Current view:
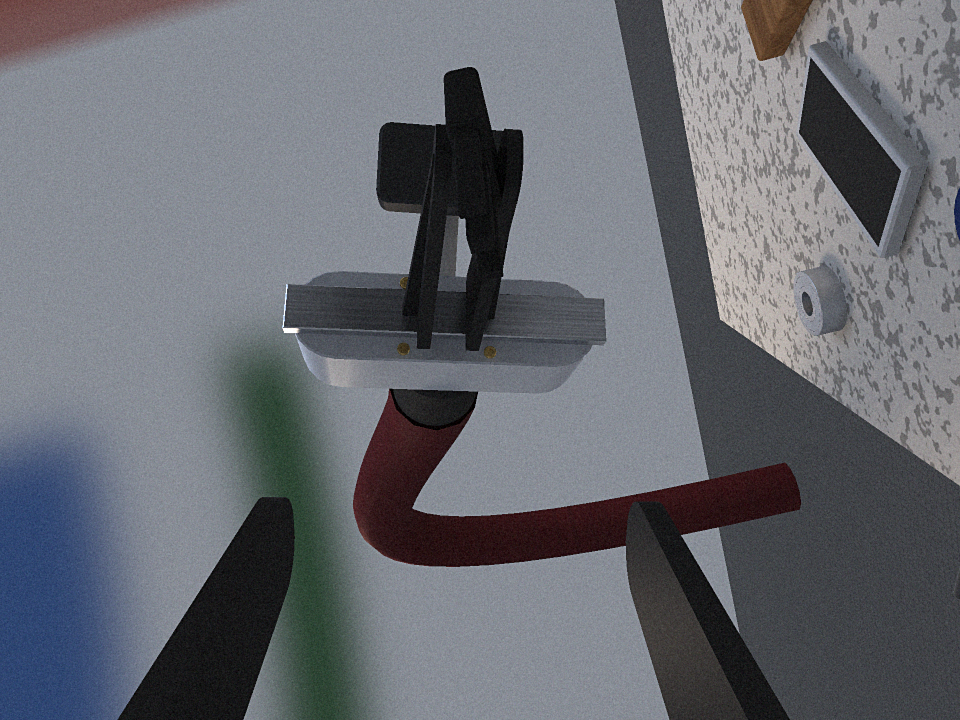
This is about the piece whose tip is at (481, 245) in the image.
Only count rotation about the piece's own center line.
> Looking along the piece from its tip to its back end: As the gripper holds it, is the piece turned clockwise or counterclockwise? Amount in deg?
counterclockwise, 17.9 degrees
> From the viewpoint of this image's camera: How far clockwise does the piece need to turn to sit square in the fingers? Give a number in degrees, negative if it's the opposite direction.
17.9
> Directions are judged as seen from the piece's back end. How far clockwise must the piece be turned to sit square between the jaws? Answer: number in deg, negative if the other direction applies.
-17.9
